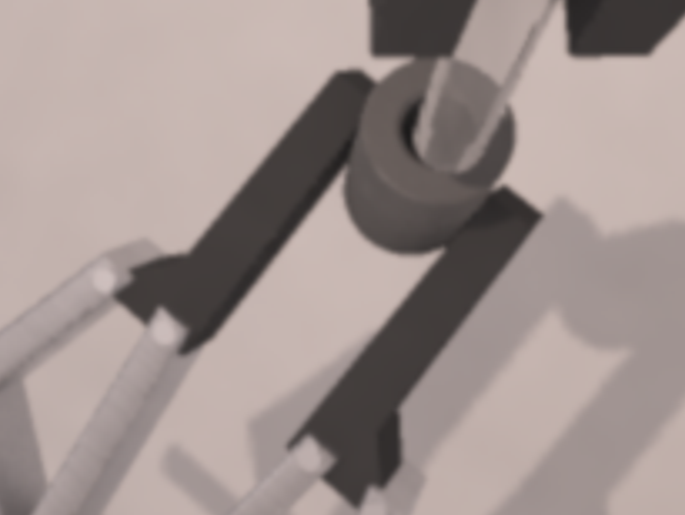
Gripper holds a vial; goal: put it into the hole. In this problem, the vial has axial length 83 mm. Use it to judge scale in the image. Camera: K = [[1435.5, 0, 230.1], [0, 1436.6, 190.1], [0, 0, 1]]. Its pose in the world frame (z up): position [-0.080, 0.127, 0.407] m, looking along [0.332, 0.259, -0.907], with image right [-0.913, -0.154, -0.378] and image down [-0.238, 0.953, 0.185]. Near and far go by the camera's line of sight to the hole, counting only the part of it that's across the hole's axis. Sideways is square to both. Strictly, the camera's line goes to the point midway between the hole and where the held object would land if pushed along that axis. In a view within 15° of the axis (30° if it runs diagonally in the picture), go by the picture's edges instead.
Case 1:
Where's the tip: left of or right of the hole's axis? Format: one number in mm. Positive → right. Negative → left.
2.2
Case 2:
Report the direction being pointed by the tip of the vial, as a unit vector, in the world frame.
[0.23, 0.49, -0.84]
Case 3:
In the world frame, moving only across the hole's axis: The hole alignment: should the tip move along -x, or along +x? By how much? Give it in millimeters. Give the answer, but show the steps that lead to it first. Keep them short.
Move right ≈ -2.2 mm, along [-0.95, 0.26, -0.15]
Move farther from the camera ≈ 4.5 mm, along [-0.14, -0.83, -0.54]
x: -2.2 × -0.95 + 4.5 × -0.14 = 1.5 mm
=> +x, 1.5 mm
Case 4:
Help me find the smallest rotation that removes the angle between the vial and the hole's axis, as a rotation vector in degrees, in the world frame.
[1, -2, -1]
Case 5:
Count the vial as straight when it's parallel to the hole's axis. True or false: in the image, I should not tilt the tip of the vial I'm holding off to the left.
False
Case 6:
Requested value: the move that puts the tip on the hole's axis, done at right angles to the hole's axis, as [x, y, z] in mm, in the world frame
[1.5, -4.3, -2.1]
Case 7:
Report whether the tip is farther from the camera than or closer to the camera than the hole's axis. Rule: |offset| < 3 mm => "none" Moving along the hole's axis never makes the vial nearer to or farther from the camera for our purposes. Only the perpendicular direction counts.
Closer
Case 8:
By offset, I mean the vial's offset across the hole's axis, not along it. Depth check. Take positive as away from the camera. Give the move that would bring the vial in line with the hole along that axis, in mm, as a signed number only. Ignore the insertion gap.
+4.5
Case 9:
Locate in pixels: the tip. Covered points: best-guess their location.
[449, 140]
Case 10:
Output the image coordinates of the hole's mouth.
[439, 128]
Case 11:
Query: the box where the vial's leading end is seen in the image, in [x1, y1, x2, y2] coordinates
[417, 110, 481, 170]
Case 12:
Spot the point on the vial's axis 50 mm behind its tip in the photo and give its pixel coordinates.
[499, 18]
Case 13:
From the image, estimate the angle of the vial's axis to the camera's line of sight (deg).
18°
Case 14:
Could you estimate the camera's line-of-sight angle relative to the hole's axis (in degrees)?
19°
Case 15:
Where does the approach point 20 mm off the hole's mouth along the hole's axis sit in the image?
[459, 87]
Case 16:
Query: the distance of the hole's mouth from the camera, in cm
23.3 cm
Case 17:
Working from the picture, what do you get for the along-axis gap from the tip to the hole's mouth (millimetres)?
9.7 mm
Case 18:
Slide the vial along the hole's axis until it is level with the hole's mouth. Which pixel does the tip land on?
[440, 158]
